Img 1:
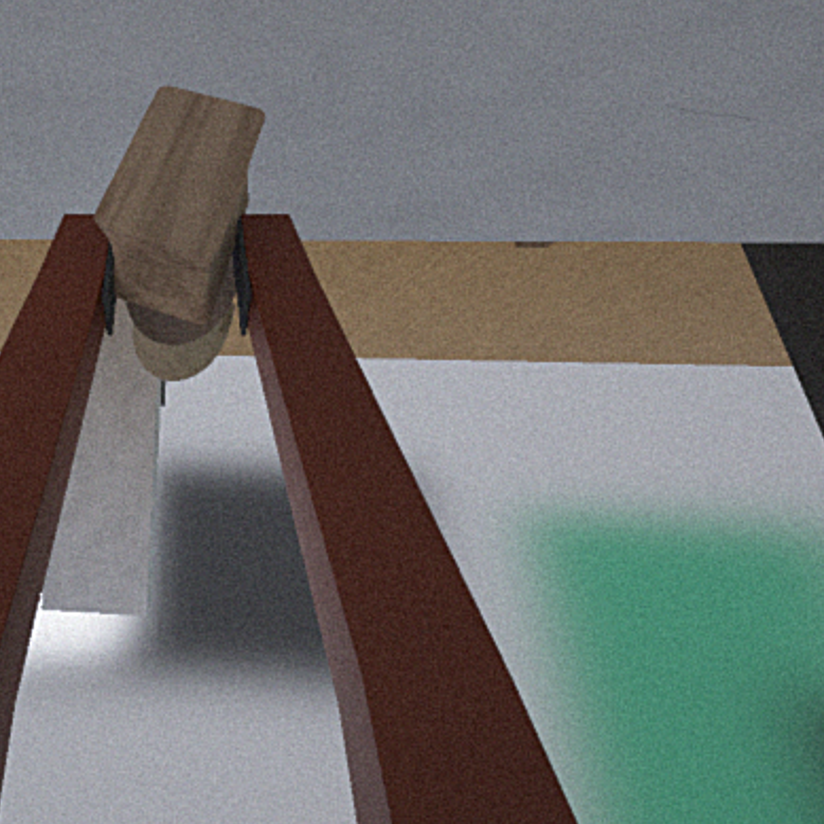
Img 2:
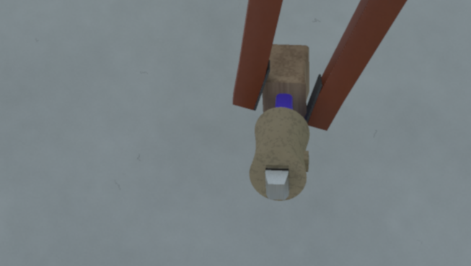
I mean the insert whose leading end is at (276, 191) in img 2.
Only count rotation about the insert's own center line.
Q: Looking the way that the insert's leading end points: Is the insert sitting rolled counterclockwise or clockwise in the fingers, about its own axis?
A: Clockwise
